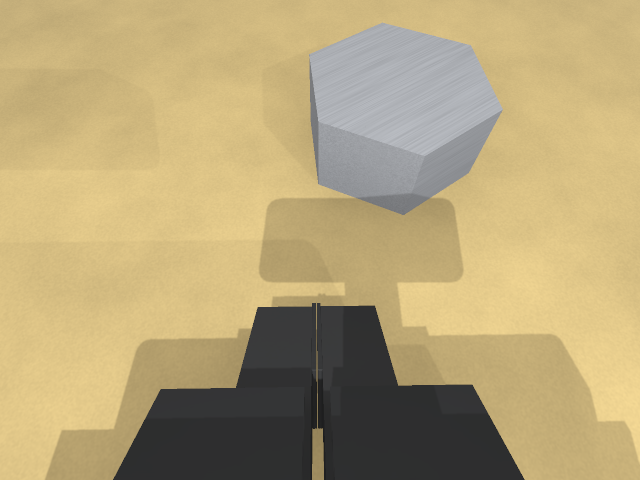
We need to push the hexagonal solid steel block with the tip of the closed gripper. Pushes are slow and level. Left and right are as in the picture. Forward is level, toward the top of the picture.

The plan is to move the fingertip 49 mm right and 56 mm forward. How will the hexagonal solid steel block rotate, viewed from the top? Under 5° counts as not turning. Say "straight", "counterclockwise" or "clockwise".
counterclockwise

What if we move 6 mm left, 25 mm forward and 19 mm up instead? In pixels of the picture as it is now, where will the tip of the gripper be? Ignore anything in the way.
(293, 202)

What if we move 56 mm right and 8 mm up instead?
(551, 318)
